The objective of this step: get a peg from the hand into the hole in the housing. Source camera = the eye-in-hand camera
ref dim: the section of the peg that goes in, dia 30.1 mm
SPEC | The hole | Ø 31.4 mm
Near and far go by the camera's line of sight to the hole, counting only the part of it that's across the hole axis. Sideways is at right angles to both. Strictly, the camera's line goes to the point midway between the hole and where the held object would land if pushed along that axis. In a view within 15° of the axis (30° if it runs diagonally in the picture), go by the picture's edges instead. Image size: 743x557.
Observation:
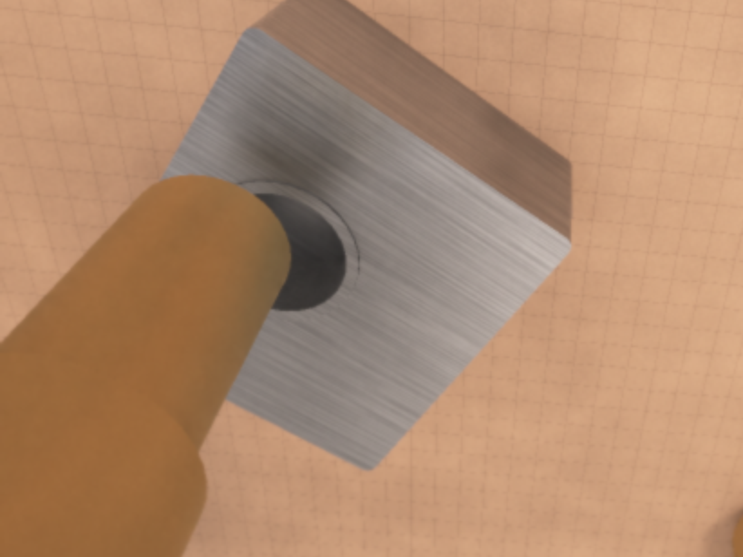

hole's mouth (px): [277, 255]
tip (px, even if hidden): [214, 240]
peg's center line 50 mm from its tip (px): [91, 417]
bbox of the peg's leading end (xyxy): [143, 180, 282, 296]
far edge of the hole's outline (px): [245, 298]
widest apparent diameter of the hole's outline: 144 px
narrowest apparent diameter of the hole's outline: 111 px
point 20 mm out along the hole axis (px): [246, 303]
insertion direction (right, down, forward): [0.00, -0.53, 0.85]
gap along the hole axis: 23.3 mm
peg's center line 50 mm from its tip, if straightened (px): [77, 415]
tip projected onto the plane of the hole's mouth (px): [255, 188]

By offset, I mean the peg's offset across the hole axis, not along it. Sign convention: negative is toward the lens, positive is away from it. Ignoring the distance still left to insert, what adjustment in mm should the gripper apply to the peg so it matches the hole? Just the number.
12.0

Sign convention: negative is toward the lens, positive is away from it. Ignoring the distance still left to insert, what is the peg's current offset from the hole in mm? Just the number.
-12.0

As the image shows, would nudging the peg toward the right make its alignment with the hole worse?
No

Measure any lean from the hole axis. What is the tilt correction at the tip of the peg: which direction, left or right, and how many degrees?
Right, 2°

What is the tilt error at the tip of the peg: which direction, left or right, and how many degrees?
Left, 2°
